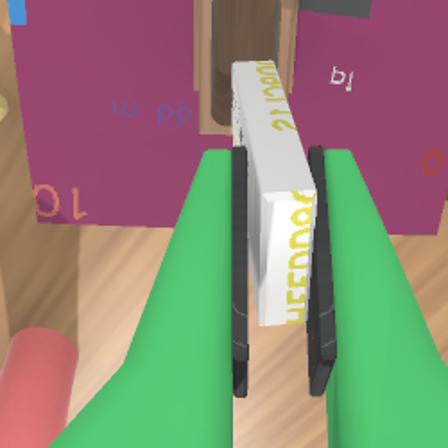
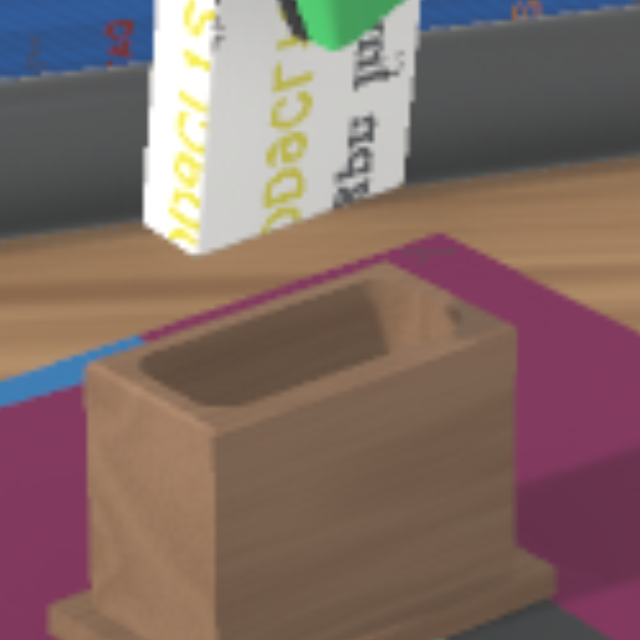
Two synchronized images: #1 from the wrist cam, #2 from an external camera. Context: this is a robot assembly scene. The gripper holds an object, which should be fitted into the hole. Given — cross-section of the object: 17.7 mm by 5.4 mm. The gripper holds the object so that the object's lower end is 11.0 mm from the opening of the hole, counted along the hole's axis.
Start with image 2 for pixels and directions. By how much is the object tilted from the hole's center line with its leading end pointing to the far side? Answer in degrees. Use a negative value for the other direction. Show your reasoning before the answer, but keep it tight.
If it were straight, the object would be seen about 65° from end-on
It's seen about 60° from end-on
Its tail end leans 65 - 60 = 5° to the near side, so its leading end points to the far side
Answer: 5
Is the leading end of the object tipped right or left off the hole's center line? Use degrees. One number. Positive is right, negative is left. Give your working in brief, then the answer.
Leading end at [273, 209]
10 mm back along its center line: [285, 72]
If it were straight, that would be at [272, 65]
The difference has a component of 12.7 px right
At about 16.12 px/mm, that's 12.7 / 16.12 = 0.8 mm
Its tail end leans asin(0.8 / 10) = 5° that way, so its leading end points left
Answer: -5
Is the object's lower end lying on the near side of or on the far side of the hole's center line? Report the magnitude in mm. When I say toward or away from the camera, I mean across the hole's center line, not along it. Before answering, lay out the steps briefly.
Image 2: leading end at [273, 209], hole at [303, 341]
Image 1: leading end at [252, 119], hole at [244, 60]
Let g be the gap along the axis, d the offset away from image 2's camera, and s the offset to the right in image 2
s ≈ -1.8 mm
In image 2 it looks 8.5 mm out along the axis: 0.9 g + 0.44 d = 8.5
In image 1 it looks 7.7 mm out along the axis: 0.43 g - 0.58 d - 0.69 s = 7.7
Solving: g = 10.9 mm, d = -3.0 mm
Answer: 3.0 mm to the near side
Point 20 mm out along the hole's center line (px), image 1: [243, 132]
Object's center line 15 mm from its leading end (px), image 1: [267, 183]
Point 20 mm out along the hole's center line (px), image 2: [301, 61]
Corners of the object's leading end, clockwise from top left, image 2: [150, 229], [349, 161], [393, 189], [195, 258]
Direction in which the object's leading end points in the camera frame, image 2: [-0.17, 0.81, 0.56]
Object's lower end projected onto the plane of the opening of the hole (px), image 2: [275, 362]
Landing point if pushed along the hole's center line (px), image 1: [252, 81]
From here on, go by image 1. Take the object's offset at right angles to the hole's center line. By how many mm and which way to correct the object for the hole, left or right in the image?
1.1 mm left
